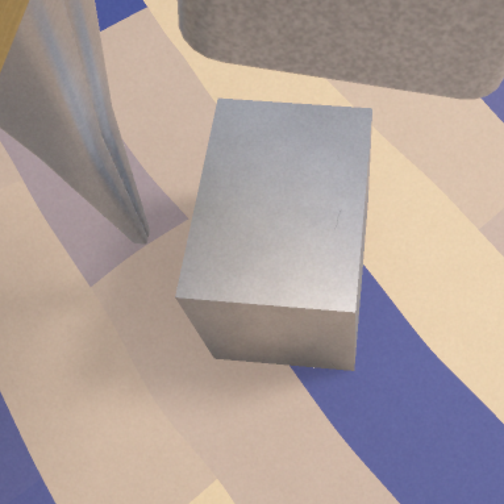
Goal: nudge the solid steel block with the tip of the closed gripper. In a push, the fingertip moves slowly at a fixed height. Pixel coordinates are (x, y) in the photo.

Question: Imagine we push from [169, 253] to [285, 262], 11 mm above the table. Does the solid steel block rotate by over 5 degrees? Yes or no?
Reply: No
